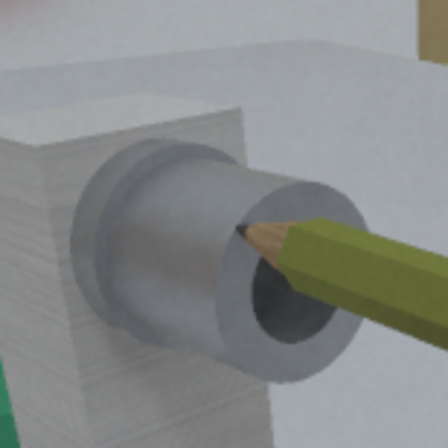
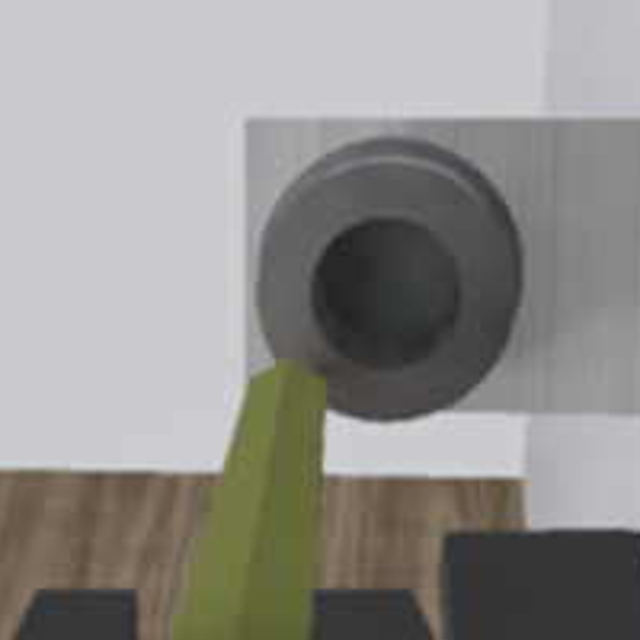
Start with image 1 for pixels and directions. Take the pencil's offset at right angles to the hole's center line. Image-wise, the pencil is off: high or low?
High

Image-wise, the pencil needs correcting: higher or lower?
Lower

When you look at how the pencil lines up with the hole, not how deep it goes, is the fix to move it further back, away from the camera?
Yes

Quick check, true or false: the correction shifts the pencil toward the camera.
False

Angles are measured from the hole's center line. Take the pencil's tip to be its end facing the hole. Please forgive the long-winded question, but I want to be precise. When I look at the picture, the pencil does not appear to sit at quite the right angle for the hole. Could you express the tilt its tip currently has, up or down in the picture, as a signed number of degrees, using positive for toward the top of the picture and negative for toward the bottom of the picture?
+2°
